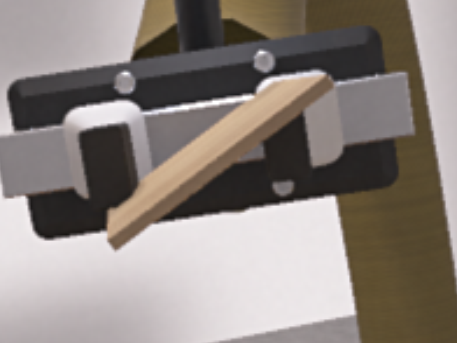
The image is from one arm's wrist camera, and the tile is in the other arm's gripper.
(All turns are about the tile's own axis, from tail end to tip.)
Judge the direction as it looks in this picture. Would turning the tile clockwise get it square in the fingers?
Yes
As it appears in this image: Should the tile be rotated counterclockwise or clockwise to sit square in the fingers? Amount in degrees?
28° clockwise
